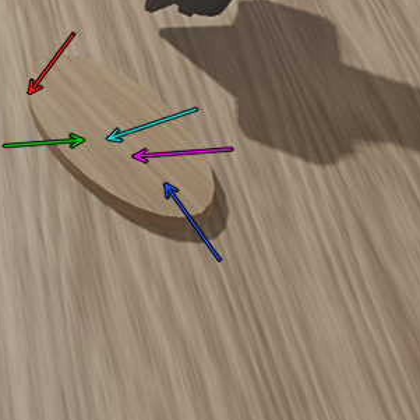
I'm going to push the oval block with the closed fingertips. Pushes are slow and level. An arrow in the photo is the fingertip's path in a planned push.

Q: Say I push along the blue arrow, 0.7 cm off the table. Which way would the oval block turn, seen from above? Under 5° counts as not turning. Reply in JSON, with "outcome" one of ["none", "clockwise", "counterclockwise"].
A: {"outcome": "none"}
